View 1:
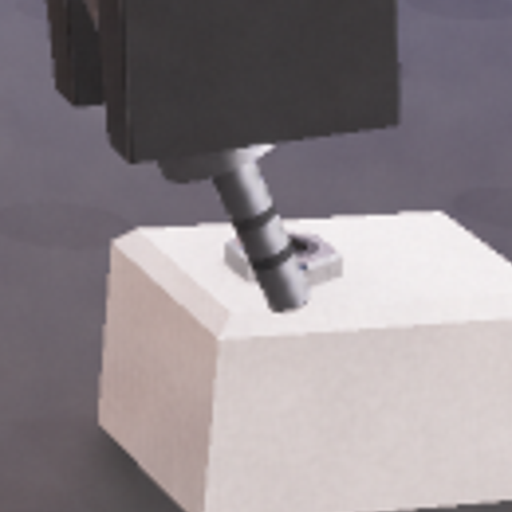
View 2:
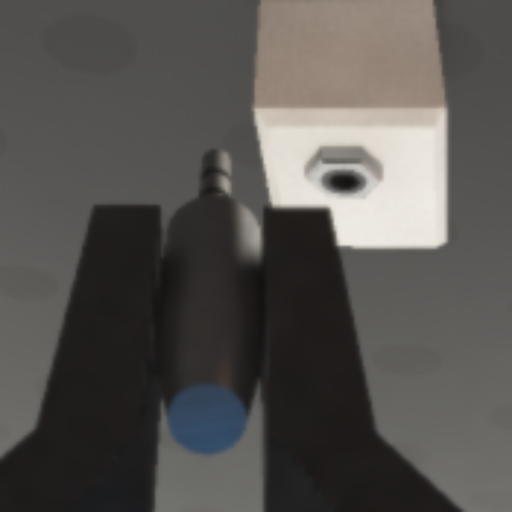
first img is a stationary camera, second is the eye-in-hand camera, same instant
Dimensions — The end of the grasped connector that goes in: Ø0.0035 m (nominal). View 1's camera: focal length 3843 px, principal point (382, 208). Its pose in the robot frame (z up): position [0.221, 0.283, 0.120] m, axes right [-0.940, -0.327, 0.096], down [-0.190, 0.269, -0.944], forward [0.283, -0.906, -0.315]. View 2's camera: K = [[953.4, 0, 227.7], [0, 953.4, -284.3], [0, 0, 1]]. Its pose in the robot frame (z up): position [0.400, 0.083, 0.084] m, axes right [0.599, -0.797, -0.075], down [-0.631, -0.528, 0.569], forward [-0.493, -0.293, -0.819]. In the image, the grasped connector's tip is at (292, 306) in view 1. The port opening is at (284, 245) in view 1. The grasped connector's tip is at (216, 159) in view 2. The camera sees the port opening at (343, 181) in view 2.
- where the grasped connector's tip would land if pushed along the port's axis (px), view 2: (216, 154)

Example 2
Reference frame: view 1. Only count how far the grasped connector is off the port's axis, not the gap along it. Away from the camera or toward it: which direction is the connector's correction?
Away from the camera.

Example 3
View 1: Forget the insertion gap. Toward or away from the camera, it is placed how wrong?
Too much toward the camera
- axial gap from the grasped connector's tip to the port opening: 1 mm
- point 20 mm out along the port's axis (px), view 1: (307, 7)

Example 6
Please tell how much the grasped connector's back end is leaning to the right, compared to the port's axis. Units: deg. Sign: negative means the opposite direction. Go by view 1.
-27
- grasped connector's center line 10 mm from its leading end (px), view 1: (243, 194)
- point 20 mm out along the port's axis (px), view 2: (348, 366)
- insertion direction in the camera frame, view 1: [-0.10, 0.94, 0.32]
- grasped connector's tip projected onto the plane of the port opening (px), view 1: (292, 314)
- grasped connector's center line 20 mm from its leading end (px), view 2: (211, 280)

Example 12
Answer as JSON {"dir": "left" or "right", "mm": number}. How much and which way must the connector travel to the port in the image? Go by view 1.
{"dir": "left", "mm": 1}

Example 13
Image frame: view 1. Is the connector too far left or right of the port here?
right
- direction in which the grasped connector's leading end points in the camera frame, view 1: [0.36, 0.86, 0.37]
